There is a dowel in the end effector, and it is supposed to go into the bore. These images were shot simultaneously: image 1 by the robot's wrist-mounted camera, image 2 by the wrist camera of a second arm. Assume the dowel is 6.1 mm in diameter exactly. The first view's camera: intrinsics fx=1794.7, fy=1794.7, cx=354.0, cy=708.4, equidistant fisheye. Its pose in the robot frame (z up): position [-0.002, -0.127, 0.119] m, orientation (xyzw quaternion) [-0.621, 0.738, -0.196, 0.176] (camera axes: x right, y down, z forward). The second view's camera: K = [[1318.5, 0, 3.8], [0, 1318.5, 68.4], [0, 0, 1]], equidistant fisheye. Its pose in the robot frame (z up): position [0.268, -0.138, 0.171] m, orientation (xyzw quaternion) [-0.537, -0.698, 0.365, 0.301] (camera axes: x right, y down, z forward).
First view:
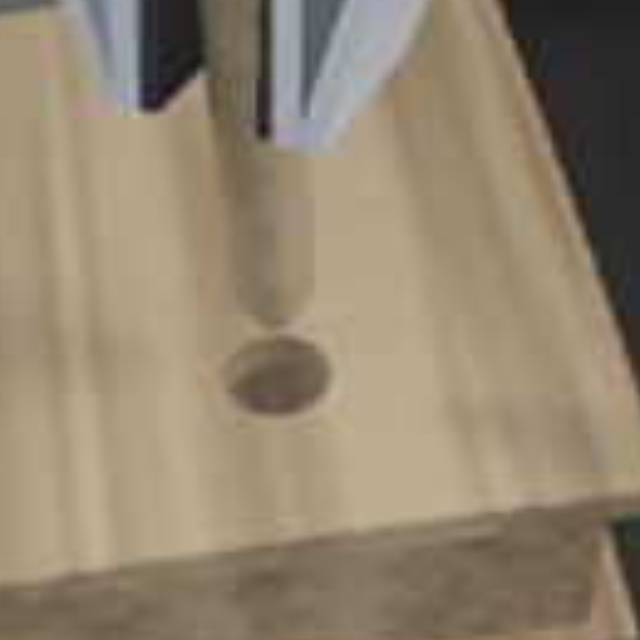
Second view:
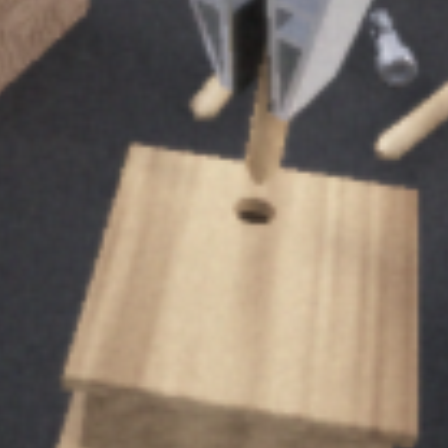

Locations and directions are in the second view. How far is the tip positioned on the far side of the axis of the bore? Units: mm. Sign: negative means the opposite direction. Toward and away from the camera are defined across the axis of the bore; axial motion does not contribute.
0.6

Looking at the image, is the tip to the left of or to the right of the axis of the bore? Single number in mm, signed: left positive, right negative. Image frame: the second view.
0.1
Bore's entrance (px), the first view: [277, 374]
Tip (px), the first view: [275, 320]
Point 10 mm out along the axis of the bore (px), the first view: [269, 276]
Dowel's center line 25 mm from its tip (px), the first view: [252, 29]
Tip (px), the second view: [259, 181]
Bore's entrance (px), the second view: [254, 211]
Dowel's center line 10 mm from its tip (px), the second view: [267, 136]
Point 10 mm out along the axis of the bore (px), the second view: [262, 167]
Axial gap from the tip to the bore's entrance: 6.3 mm
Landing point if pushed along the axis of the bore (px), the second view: [254, 208]
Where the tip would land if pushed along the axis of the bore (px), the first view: [279, 380]

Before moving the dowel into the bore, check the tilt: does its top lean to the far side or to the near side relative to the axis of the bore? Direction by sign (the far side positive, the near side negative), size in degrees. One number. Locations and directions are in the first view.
0.3
